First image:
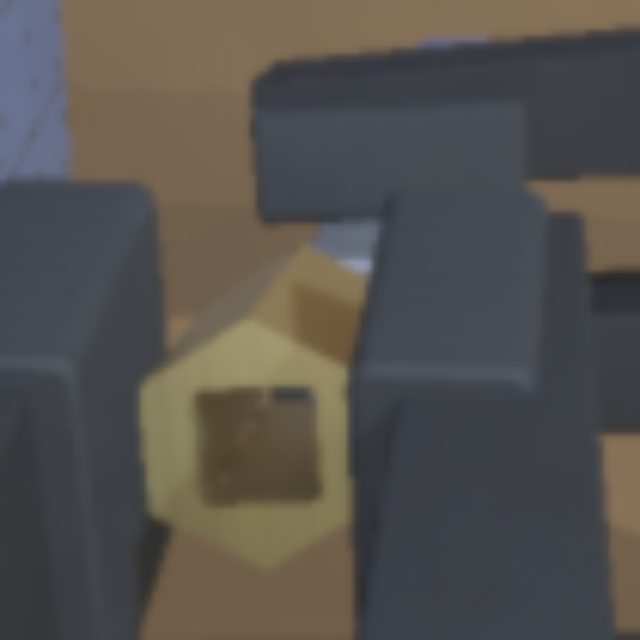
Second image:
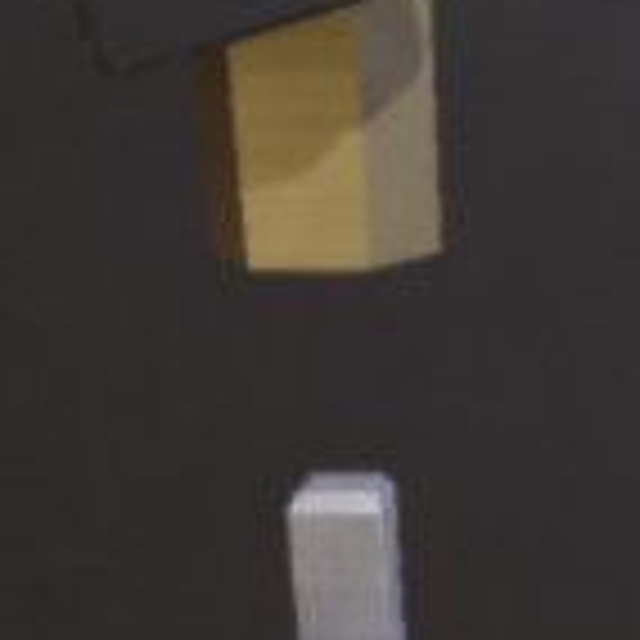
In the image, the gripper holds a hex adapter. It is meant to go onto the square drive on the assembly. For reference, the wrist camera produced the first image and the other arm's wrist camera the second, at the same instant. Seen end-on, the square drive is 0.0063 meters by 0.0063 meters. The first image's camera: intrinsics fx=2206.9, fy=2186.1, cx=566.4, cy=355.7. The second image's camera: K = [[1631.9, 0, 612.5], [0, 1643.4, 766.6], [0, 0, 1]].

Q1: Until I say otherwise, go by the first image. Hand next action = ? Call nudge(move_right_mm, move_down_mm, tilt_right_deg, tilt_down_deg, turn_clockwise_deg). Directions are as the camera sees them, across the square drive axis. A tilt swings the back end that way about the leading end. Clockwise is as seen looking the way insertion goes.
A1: nudge(0.1, 0.1, 0, 0, 0)
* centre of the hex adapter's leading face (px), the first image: (311,350)
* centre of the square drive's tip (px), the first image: (339,306)
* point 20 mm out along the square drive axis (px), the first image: (302,372)
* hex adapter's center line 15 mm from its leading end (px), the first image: (278,408)
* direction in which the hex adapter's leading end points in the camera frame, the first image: [0.02, -0.23, 0.97]
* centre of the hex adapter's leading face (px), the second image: (326,255)
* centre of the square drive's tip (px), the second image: (340,483)
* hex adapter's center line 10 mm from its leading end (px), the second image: (313,82)
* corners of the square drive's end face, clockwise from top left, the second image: (308,472), (384,472), (374,494), (294,494)
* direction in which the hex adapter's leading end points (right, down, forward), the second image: [0.00, 0.90, 0.44]
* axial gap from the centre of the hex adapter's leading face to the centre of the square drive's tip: 14.6 mm
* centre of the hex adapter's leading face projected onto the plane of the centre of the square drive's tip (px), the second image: (343,482)
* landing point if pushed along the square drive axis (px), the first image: (337,304)
